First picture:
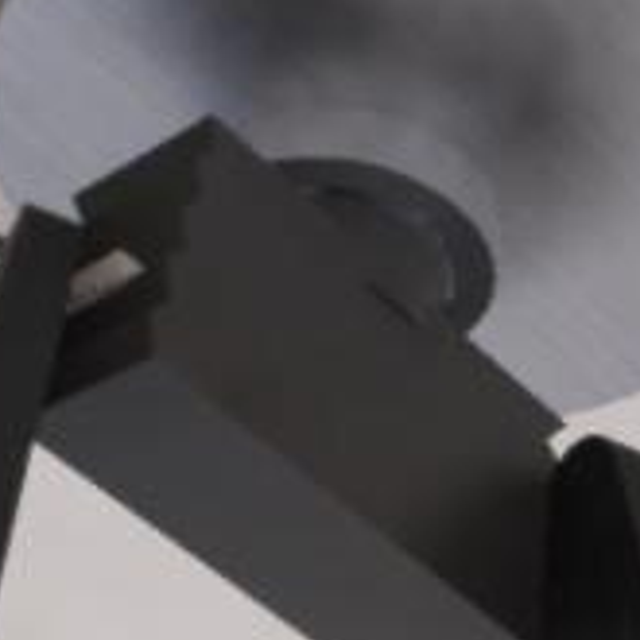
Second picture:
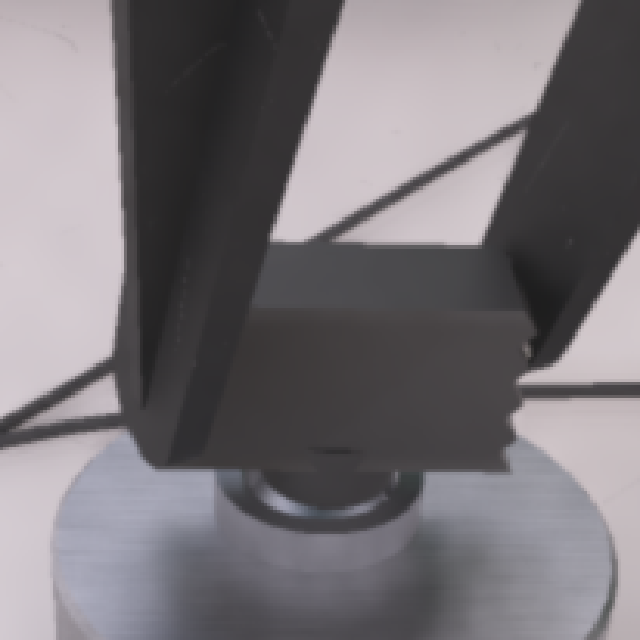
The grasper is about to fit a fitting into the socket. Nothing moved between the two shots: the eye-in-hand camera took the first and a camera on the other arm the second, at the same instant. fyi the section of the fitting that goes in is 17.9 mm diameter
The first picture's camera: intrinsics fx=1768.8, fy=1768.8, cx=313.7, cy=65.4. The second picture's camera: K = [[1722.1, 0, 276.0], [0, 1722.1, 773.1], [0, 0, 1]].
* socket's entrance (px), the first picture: (339, 266)
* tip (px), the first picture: (338, 262)
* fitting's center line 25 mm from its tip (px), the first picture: (287, 498)
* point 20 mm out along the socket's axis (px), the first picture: (303, 452)
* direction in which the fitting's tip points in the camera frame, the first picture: [0.17, -0.66, 0.73]
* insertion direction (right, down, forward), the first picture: [0.16, -0.67, 0.72]
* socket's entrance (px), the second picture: (319, 470)
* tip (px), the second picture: (325, 471)
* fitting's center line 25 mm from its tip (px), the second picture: (341, 303)
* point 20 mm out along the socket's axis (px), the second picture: (328, 338)
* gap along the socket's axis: 0 mm
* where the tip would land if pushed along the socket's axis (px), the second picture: (325, 473)
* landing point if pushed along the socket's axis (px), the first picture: (339, 259)
